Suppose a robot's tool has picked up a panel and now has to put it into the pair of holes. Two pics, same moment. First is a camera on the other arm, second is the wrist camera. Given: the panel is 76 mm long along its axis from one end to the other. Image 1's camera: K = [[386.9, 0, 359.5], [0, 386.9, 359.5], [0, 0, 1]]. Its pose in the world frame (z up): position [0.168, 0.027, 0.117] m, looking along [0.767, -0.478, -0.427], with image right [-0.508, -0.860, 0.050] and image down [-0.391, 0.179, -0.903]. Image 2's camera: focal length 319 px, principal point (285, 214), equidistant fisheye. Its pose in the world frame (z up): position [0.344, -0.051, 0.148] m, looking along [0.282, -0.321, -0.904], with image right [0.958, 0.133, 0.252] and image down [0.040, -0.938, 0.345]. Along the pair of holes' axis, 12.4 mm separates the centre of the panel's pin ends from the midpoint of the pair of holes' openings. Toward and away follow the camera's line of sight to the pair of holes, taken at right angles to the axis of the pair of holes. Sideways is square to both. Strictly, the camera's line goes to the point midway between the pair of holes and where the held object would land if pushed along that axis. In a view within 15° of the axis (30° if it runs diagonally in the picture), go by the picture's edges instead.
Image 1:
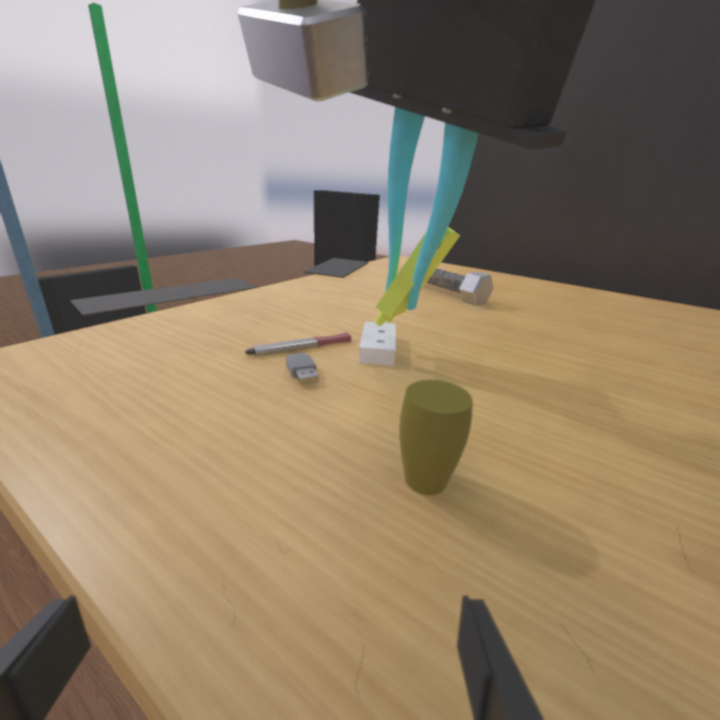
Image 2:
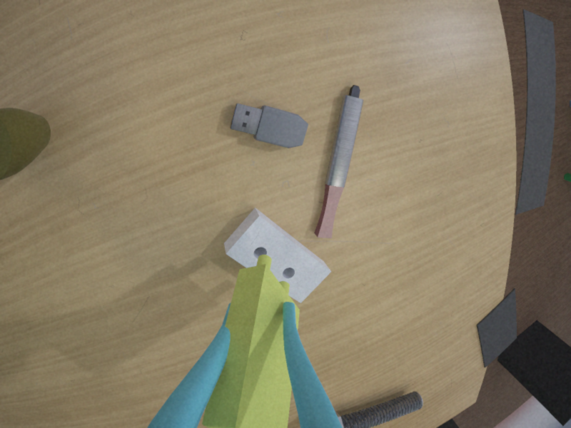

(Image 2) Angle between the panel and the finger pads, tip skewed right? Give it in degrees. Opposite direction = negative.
7

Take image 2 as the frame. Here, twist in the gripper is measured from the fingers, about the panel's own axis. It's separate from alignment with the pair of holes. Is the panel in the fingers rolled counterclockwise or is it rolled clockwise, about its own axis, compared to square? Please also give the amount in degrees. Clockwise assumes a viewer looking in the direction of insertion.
counterclockwise, 23 deg

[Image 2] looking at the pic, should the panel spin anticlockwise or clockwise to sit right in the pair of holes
anticlockwise

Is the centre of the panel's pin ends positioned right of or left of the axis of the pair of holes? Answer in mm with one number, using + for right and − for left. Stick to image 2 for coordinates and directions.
-1.8

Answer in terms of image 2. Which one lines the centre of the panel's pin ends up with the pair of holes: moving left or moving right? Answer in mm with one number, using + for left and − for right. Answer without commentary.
-1.8

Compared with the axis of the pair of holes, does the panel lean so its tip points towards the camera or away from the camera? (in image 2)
towards

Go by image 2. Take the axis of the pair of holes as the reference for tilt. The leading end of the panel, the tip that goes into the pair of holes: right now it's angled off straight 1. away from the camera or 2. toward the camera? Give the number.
2

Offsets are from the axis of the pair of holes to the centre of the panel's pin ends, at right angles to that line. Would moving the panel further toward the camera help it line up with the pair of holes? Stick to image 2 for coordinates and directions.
No

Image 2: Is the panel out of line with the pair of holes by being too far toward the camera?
Yes

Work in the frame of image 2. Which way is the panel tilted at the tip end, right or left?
Right

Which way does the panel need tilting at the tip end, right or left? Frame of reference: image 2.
Left

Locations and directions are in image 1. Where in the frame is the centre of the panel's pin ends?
(382, 322)

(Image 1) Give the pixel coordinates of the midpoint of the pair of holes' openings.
(381, 336)

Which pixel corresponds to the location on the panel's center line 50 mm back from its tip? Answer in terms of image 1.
(424, 262)

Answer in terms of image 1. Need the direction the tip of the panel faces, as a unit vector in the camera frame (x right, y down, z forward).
[-0.52, 0.75, 0.41]

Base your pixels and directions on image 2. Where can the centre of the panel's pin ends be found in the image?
(274, 271)

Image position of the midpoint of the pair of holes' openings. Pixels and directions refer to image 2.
(274, 263)

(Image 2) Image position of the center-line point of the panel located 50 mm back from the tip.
(257, 373)

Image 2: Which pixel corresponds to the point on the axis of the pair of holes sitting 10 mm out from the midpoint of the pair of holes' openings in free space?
(279, 273)

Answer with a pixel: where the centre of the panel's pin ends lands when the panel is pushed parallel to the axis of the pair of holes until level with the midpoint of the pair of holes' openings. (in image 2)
(269, 259)

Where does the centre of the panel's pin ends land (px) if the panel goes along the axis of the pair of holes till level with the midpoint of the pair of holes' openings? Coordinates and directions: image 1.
(381, 338)
